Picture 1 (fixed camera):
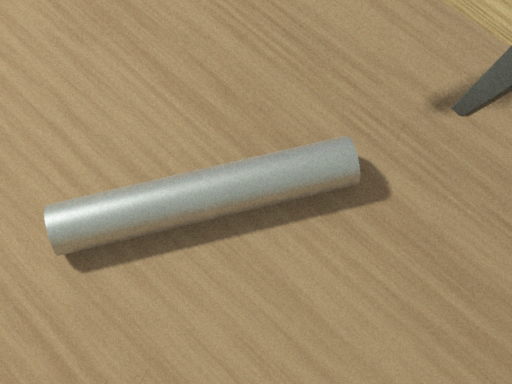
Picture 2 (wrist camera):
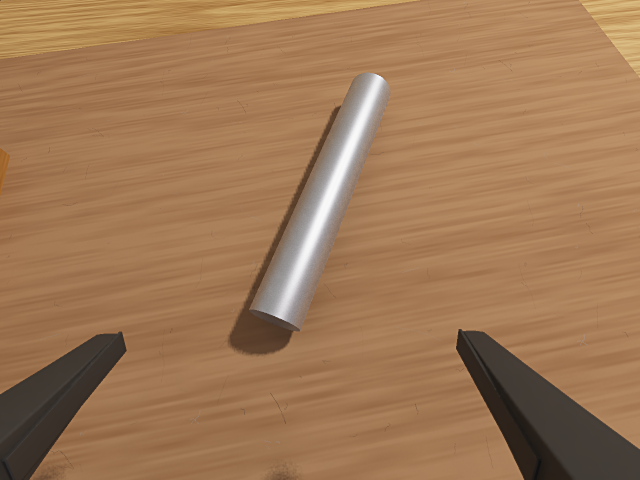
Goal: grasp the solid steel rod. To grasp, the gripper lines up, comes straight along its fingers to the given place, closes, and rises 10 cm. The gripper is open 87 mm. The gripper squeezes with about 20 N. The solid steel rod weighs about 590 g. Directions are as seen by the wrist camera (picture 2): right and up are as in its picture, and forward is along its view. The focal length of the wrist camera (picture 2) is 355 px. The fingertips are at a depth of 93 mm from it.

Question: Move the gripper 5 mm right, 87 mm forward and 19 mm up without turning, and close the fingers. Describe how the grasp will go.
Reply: It swings in the fingers, since they grip too far from its center of mass.
